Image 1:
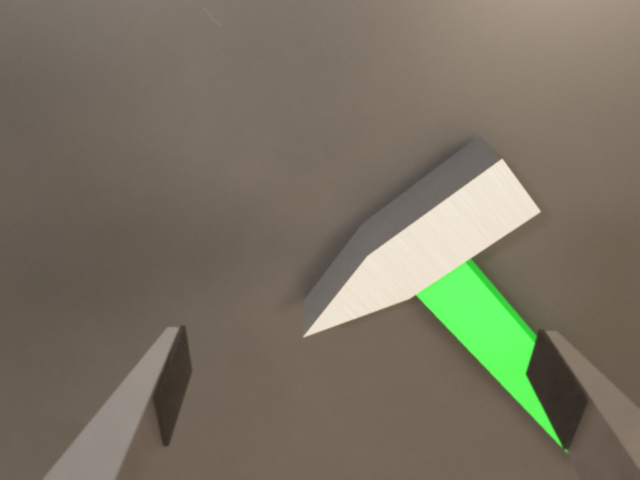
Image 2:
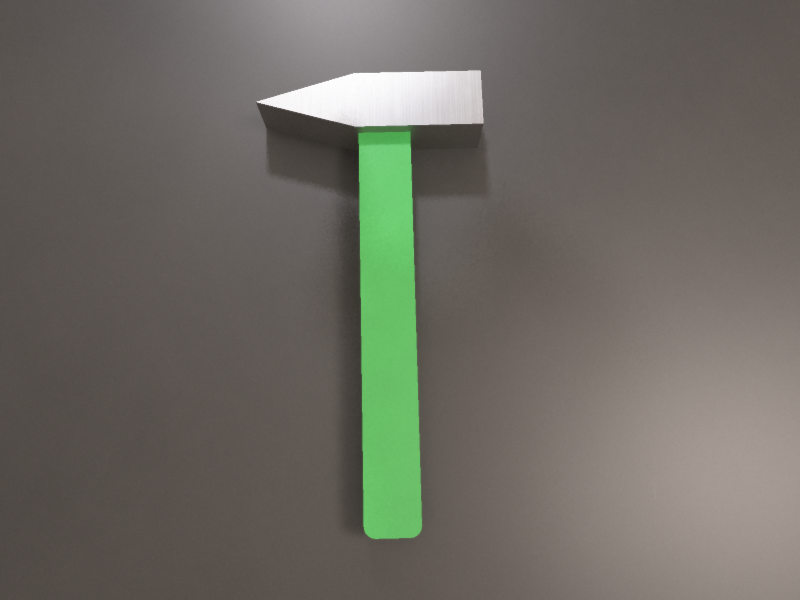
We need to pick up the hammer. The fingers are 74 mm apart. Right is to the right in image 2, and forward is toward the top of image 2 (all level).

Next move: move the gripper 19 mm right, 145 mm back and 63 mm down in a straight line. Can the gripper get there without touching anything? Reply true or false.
true
